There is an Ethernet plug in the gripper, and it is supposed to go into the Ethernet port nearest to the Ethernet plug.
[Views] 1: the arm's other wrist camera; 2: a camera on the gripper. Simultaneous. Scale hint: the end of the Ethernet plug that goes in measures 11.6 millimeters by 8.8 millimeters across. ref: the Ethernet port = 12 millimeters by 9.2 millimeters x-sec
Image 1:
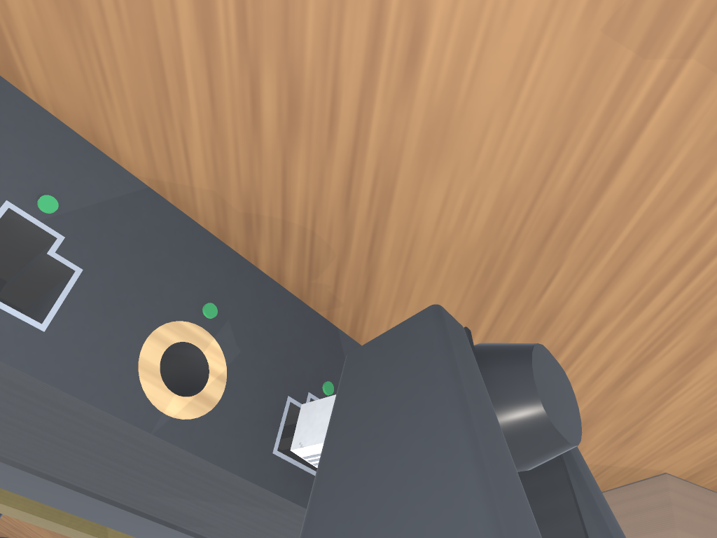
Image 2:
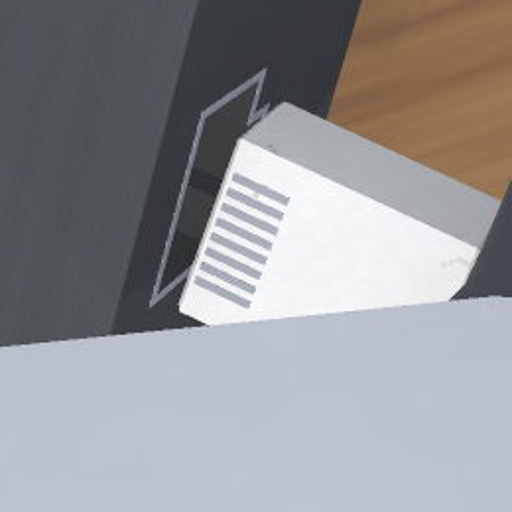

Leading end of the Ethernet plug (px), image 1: (323, 446)
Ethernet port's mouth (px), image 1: (314, 443)
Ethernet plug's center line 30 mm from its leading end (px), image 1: (530, 400)
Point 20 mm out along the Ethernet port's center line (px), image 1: (431, 419)
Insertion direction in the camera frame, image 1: [-0.73, 0.32, 0.60]
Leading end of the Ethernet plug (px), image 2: (229, 202)
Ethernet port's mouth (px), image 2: (208, 185)
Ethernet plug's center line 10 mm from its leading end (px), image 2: (382, 274)
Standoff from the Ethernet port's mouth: 1.8 mm
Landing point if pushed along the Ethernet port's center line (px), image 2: (202, 190)
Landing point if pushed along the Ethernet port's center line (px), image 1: (314, 448)

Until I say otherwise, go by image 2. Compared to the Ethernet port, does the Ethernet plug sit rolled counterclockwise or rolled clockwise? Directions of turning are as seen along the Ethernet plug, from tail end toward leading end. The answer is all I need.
Clockwise

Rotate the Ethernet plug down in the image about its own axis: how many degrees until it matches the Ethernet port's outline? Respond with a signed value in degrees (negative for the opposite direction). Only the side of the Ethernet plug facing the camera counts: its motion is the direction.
+2.3

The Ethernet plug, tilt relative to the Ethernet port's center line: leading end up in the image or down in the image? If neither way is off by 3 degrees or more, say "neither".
neither

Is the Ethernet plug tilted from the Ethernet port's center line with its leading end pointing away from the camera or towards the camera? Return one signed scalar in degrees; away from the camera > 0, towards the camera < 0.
-4.6

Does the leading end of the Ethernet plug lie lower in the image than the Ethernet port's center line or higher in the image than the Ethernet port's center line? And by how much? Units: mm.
Lower, 0.4 mm

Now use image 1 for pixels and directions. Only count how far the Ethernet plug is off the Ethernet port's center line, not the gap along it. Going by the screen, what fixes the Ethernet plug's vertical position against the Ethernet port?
Bring it higher

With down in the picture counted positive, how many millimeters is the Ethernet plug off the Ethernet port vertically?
0.6 mm
